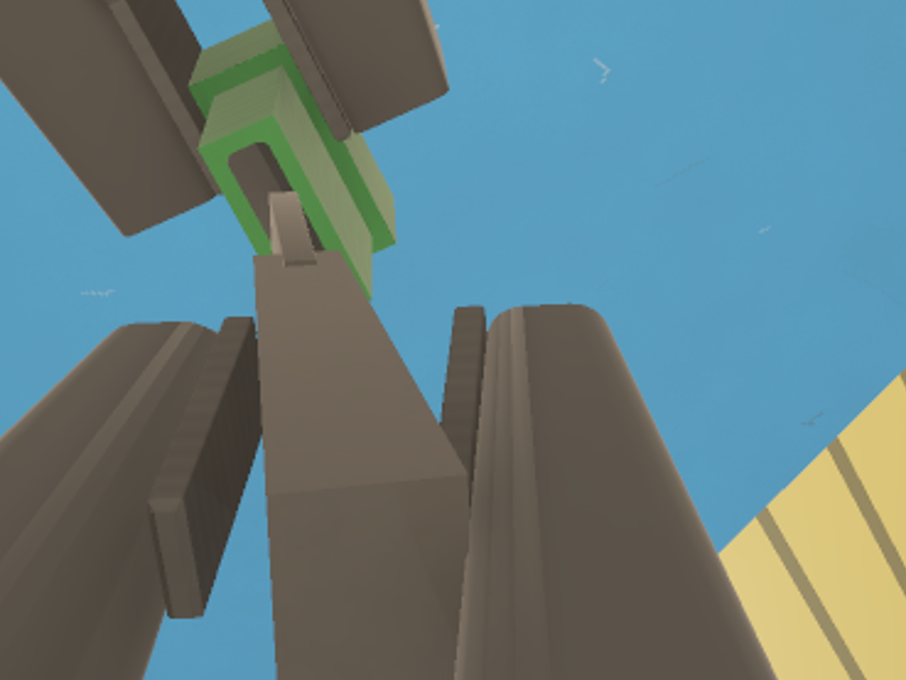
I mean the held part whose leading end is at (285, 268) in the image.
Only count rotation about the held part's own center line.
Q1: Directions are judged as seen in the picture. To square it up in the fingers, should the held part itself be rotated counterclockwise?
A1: Yes
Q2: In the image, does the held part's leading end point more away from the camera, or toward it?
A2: Away
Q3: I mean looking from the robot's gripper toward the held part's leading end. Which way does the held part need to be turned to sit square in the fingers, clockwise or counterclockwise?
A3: Counterclockwise
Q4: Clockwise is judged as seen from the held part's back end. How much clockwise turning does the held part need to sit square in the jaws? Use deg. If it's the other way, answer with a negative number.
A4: -4
